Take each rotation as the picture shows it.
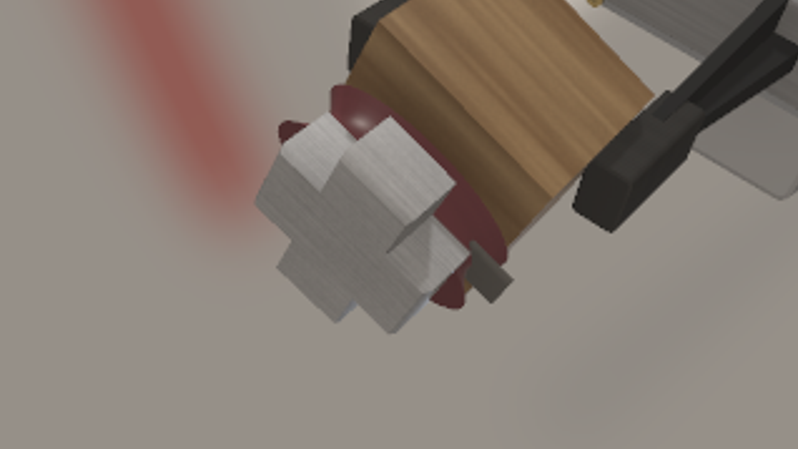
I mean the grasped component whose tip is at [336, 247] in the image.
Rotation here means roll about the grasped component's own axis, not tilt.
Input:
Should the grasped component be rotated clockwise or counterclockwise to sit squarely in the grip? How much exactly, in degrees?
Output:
Counterclockwise, 20°

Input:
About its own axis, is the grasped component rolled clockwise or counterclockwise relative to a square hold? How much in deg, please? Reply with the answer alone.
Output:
Clockwise, 20°
